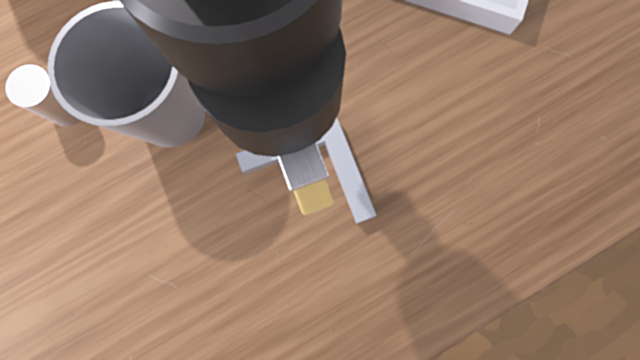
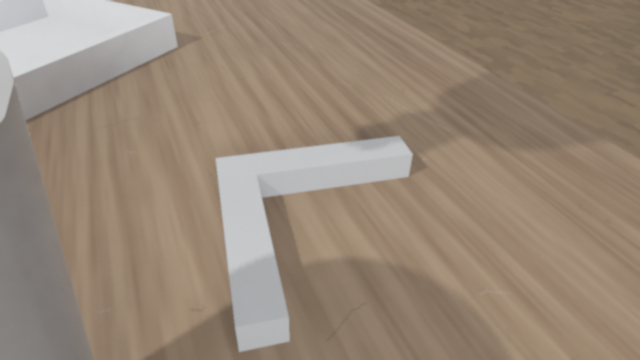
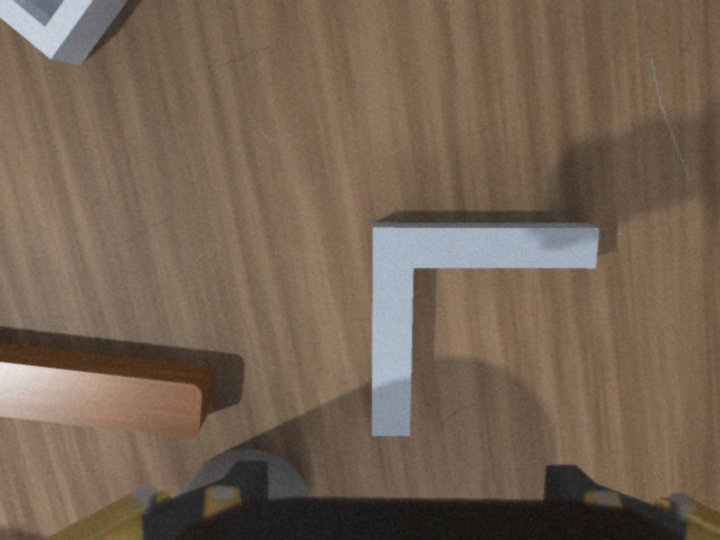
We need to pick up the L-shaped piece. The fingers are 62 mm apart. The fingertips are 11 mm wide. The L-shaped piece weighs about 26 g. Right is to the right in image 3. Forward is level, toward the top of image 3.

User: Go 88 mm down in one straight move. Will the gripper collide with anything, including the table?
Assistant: No.
